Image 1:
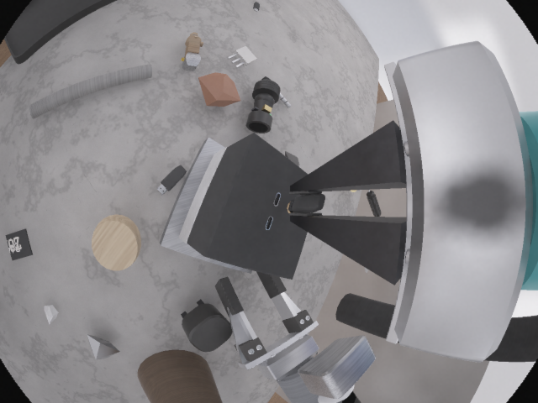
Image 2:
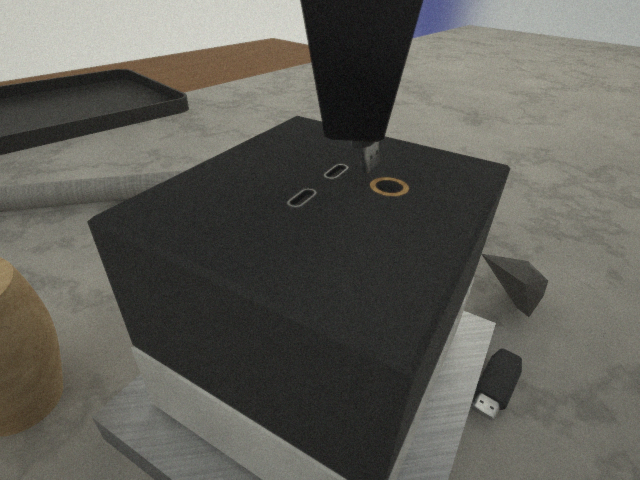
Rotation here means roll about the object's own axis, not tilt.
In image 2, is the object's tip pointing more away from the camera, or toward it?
Away
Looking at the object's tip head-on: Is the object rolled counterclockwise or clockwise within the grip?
Counterclockwise
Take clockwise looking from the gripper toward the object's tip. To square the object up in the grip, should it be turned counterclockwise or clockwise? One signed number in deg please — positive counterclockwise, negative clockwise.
23
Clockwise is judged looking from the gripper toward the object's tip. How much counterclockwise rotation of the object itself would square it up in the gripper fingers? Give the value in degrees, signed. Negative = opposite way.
23
